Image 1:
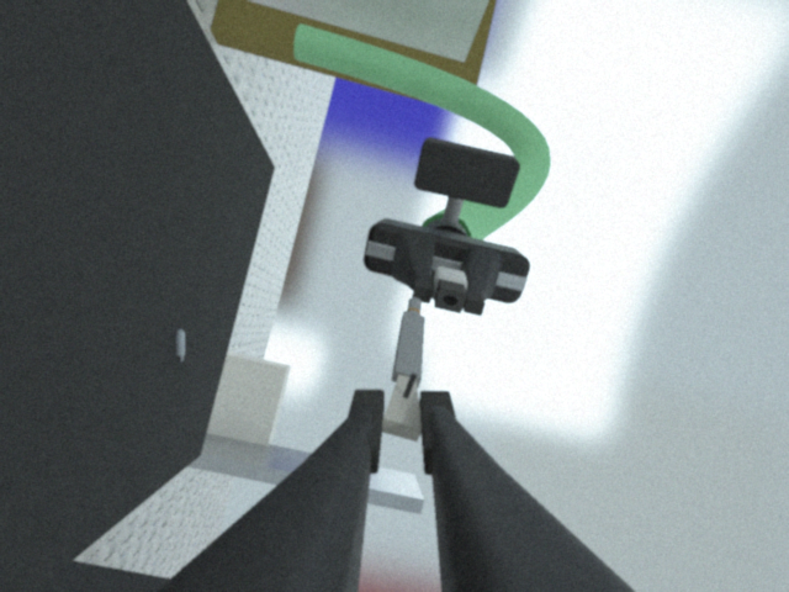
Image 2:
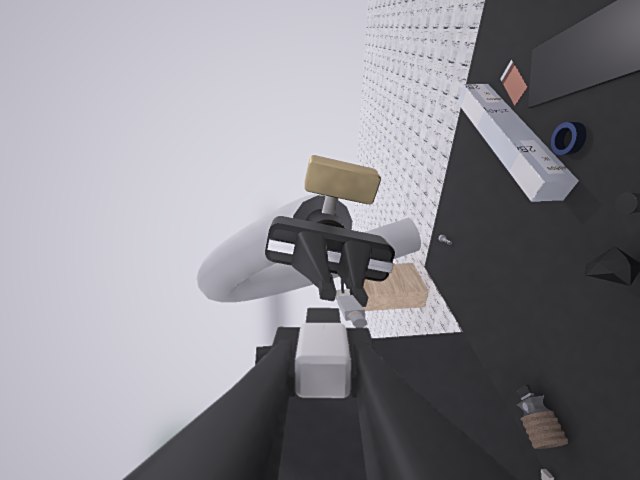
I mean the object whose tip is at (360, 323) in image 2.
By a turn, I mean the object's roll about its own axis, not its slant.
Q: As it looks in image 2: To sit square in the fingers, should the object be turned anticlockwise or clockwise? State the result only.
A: Clockwise
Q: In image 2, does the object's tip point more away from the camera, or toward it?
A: Toward
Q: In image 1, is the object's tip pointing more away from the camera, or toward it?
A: Away
